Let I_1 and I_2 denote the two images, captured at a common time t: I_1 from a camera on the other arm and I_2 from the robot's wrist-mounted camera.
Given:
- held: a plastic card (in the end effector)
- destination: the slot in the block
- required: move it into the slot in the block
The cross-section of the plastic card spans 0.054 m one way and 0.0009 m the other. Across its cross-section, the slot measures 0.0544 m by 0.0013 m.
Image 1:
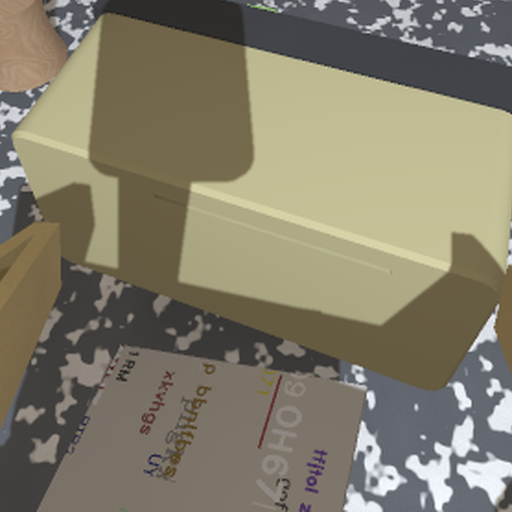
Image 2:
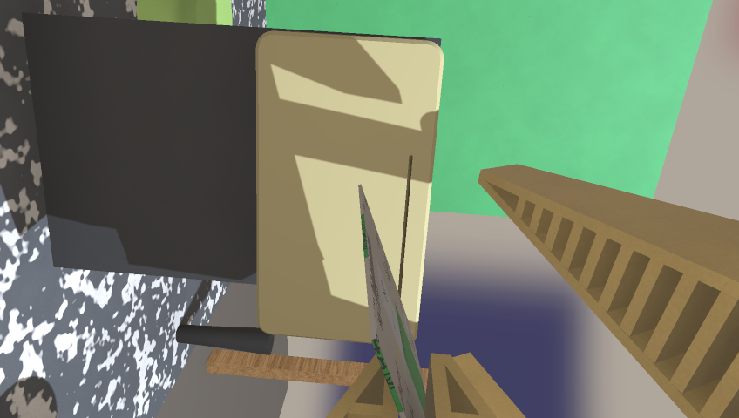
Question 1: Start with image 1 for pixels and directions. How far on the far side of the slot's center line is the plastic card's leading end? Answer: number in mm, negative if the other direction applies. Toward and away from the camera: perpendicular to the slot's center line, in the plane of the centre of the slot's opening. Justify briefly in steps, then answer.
Image 1: tip at [233, 363], slot at [267, 232]
Image 2: tip at [386, 262], slot at [404, 229]
Let g be the gap along the axis, d the offset away from image 1's camera, and s the offset to the right in image 1
s ≈ 2.6 mm
In image 1 it looks 26.1 mm out along the axis: 0.88 g + 0.48 d = 26.1
In image 2 it looks -5.4 mm across the axis (right is positive): -0.98 d - 0.19 s = -5.4
Solving: g = 26.9 mm, d = 5.0 mm
Final answer: +5.0
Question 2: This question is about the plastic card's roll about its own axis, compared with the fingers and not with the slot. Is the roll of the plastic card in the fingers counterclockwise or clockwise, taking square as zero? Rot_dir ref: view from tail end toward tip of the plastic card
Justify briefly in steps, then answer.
Across its tip, its midline runs from [127, 346] to [359, 384]
Square in the fingers, that would run from [116, 320] to [361, 411]
So it's rolled about 21° counterclockwise
Final answer: Counterclockwise
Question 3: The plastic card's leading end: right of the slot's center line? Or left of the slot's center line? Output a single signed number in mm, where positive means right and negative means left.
+2.6
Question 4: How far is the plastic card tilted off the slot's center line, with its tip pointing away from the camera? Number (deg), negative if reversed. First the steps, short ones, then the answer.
If it were straight, the plastic card would be seen about 72° from end-on
It's seen about 65° from end-on
Its tail end leans 72 - 65 = 7° toward the camera, so its tip points away from the camera
Final answer: +7
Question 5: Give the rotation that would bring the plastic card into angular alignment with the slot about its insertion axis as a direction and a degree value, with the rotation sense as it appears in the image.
clockwise 21 deg
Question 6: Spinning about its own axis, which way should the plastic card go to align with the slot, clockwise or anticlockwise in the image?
It should go clockwise.
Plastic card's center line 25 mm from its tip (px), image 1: [183, 498]
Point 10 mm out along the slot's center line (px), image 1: [252, 272]
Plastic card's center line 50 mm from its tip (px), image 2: [402, 351]
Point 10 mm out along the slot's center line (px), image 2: [404, 239]
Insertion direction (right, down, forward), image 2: [0.07, -0.30, 0.95]
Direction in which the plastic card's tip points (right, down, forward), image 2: [-0.04, -0.32, 0.95]
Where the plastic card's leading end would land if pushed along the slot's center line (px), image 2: [389, 233]
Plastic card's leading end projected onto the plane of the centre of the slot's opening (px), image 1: [274, 246]
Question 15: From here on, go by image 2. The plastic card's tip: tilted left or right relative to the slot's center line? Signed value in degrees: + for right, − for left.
-7
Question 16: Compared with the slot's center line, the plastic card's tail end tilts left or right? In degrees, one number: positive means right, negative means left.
+7
